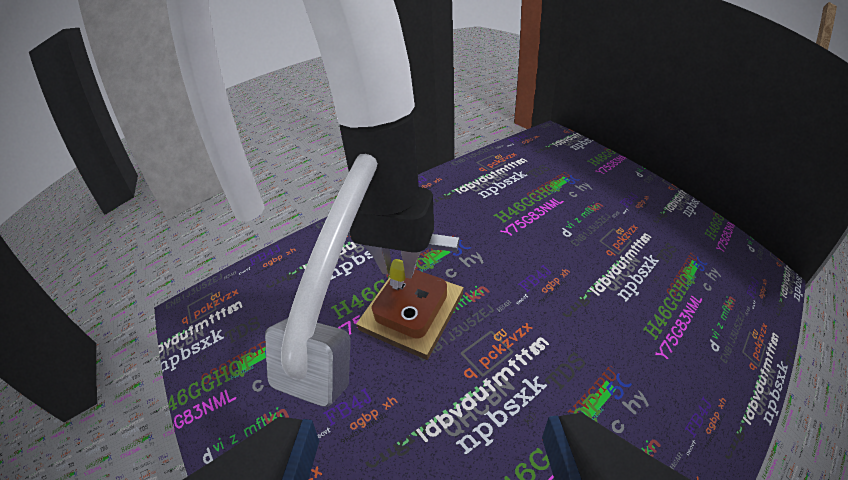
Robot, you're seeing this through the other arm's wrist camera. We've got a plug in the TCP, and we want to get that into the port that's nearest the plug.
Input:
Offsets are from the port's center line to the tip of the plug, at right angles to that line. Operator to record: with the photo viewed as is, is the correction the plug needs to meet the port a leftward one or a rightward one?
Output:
Rightward

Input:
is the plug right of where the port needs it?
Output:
no

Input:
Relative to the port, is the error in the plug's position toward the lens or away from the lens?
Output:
Toward the lens

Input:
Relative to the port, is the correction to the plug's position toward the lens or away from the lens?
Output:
Away from the lens

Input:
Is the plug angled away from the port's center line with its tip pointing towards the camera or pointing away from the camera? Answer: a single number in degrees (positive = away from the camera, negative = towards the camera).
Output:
+8

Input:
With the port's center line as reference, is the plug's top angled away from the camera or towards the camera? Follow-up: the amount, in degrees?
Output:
8° towards

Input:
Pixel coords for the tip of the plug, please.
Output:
[396, 284]

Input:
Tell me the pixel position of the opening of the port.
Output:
[398, 284]

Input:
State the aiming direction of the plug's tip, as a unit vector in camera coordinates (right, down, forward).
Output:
[-0.14, 0.63, 0.76]

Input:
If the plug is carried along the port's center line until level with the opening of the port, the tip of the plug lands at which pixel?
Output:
[396, 286]
